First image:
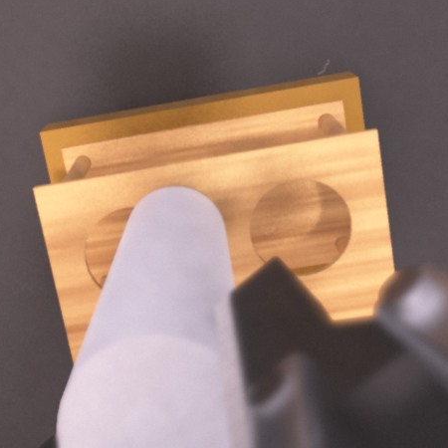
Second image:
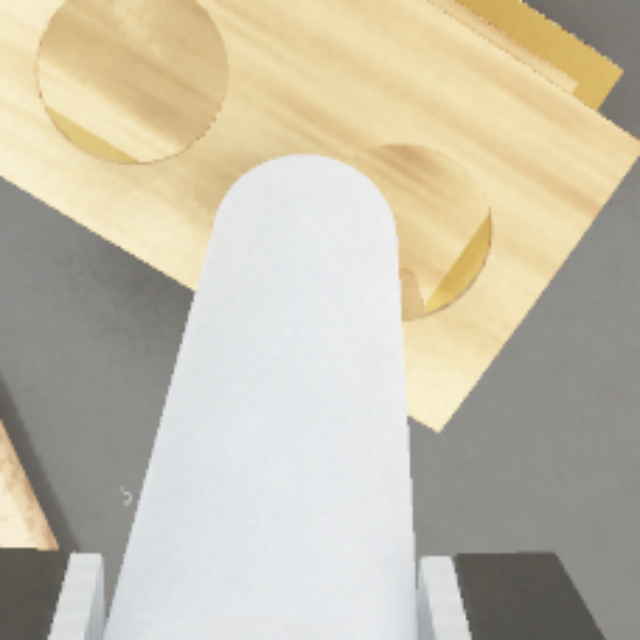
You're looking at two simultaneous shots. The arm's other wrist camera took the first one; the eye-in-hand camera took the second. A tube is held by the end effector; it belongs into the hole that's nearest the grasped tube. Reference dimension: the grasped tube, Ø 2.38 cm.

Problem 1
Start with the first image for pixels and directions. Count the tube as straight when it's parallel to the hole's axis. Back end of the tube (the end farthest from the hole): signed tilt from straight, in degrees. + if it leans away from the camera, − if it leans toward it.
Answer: -5°
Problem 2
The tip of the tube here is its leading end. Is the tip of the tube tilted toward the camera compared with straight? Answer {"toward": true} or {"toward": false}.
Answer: {"toward": false}
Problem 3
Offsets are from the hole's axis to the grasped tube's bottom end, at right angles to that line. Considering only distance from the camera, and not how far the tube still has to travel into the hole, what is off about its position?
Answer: It is too close to the camera
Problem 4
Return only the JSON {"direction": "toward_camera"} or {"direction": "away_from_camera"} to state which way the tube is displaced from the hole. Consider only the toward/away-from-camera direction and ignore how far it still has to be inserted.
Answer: {"direction": "toward_camera"}
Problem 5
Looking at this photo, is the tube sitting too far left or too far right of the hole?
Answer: It's sitting too far right.
